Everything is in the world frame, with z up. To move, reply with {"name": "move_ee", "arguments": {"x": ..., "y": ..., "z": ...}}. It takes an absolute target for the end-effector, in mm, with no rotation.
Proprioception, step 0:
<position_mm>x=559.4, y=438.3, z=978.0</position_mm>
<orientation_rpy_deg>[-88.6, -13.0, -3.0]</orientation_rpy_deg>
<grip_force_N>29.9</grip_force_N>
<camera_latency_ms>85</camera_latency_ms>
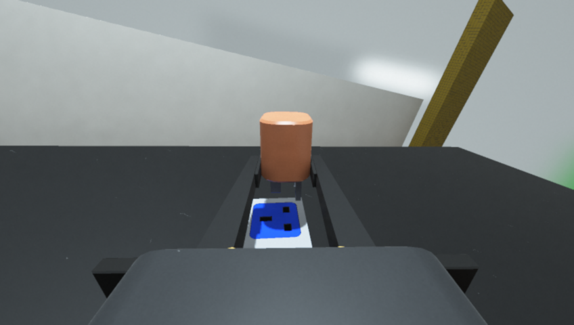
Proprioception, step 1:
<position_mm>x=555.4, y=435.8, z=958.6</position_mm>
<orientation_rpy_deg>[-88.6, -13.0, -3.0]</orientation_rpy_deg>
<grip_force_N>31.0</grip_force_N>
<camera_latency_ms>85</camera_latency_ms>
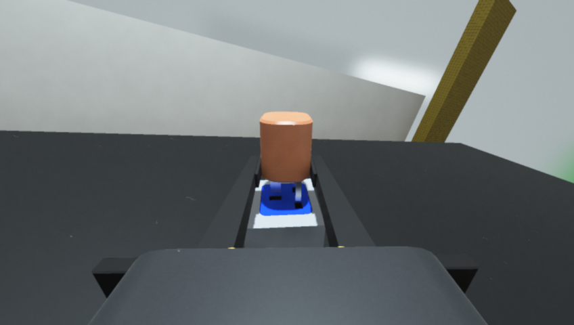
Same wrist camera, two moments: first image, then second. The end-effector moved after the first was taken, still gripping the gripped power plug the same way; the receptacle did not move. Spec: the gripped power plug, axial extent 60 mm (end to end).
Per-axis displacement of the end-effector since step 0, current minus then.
x=-4.0, y=-2.5, z=-19.4
